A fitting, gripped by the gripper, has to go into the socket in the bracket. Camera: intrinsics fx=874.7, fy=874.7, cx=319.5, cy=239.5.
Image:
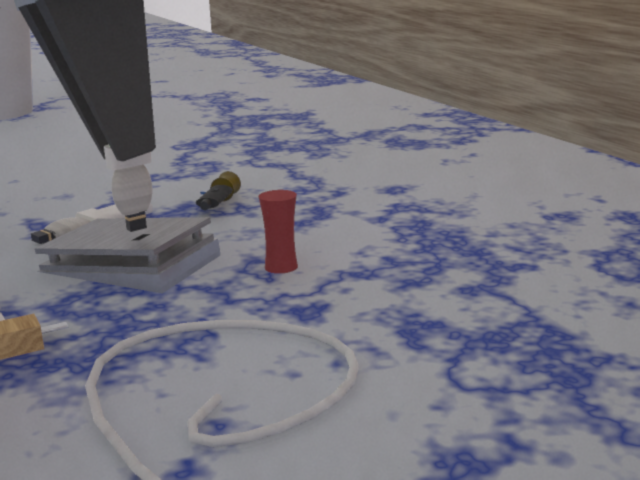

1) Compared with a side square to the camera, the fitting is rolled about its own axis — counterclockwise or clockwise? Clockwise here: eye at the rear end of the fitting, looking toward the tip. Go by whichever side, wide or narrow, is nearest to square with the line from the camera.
Counterclockwise
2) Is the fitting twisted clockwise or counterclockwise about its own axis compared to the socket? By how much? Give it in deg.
27.5° clockwise
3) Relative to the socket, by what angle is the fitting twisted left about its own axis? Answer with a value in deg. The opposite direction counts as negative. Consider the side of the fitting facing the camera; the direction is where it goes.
27.5
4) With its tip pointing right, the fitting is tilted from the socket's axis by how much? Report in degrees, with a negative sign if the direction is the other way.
-5.3
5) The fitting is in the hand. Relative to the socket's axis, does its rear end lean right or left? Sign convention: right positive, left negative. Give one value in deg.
5.3
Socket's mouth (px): (140, 237)
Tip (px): (136, 229)
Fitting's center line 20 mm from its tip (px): (131, 187)
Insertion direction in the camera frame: [0.15, 0.95, 0.29]
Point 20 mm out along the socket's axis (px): (131, 195)
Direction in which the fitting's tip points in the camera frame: [0.04, 0.94, 0.33]
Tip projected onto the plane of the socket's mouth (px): (138, 238)
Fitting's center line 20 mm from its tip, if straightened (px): (127, 187)
